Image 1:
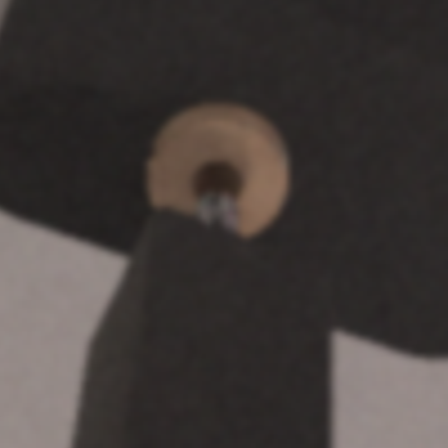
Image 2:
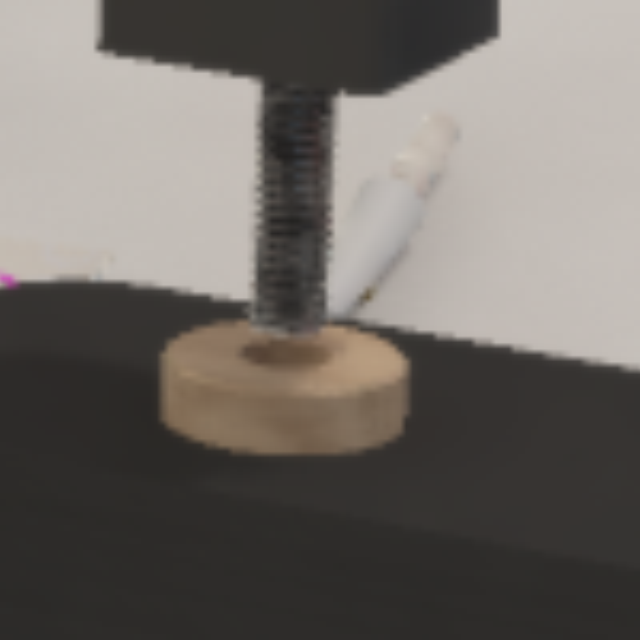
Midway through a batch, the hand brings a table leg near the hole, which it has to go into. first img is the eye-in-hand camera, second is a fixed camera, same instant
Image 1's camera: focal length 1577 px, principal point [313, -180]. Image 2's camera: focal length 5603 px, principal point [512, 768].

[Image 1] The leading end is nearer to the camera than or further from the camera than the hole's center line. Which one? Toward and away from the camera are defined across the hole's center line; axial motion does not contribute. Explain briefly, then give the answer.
Image 1: leading end at [217, 212], hole at [217, 183]
Image 2: leading end at [287, 326], hole at [286, 354]
Let g be the gap along the axis, d the offset away from image 1's camera, and s the offset to the right in image 1
s ≈ 0.3 mm
In image 1 it looks 3.6 mm out along the axis: 0.52 g + 0.85 d = 3.6
In image 2 it looks 2.1 mm out along the axis: 0.95 g - 0.3 d - 0.03 s = 2.1
Solving: g = 3.0 mm, d = 2.4 mm
Answer: further
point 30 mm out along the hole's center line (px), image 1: [205, 325]
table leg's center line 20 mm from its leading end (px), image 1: [209, 305]
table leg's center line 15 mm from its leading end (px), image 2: [296, 128]
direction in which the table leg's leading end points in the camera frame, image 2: [-0.06, 0.93, 0.37]
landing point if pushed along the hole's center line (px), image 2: [286, 364]
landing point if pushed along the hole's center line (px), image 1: [218, 200]
